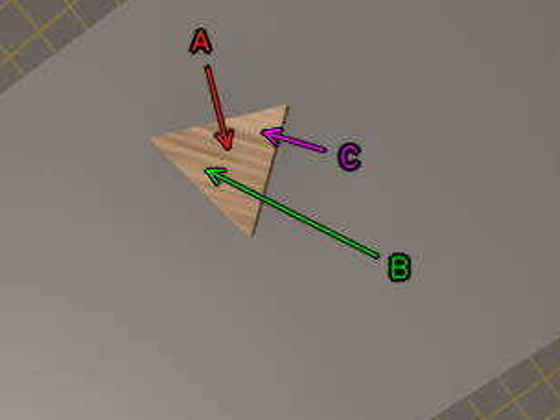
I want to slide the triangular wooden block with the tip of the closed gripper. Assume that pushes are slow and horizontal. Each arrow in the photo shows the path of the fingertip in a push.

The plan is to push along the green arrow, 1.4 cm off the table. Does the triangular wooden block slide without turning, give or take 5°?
No.
